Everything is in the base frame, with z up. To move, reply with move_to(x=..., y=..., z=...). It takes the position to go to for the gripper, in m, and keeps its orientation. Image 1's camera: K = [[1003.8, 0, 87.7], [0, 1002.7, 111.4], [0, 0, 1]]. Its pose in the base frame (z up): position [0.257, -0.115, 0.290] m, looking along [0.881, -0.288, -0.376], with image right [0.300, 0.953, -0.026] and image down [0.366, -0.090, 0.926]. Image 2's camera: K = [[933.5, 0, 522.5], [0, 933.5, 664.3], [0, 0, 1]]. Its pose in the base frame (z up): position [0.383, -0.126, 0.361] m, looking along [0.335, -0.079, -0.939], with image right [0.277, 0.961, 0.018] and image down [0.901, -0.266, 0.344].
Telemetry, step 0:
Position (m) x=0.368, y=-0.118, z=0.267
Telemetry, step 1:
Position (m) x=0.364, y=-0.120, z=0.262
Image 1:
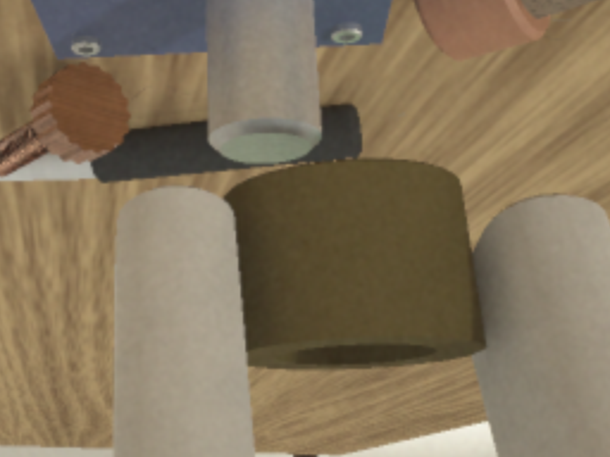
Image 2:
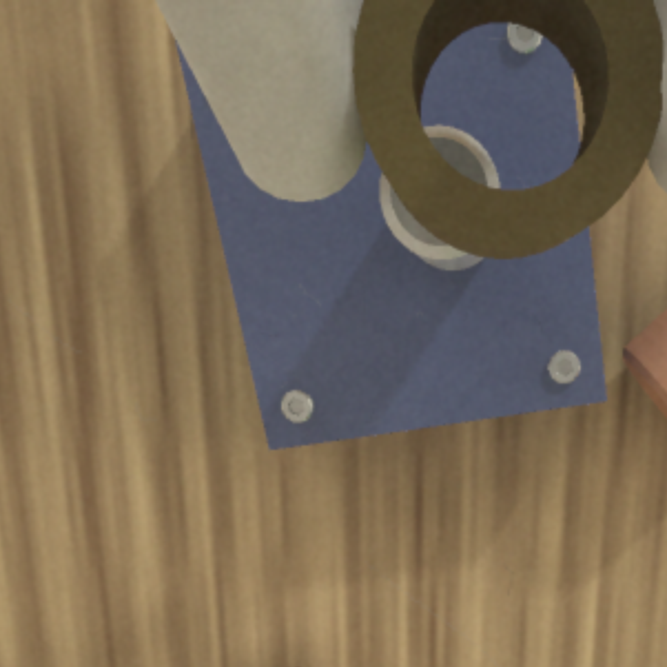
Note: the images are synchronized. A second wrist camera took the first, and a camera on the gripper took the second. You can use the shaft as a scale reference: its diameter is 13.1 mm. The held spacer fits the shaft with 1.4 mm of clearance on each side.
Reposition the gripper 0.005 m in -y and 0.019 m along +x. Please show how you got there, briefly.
Now at x=0.364, y=-0.120, z=0.262
Move by x=0.019, y=-0.005, z=0.000
x: 0.364 + 0.019 = 0.383
y: -0.120 - 0.005 = -0.125
z: 0.262 + 0.000 = 0.262
Answer: move_to(x=0.383, y=-0.125, z=0.262)
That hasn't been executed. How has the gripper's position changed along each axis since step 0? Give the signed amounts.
x=-0.004, y=-0.002, z=-0.005
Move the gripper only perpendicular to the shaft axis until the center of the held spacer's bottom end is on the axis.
move_to(x=0.368, y=-0.128, z=0.262)
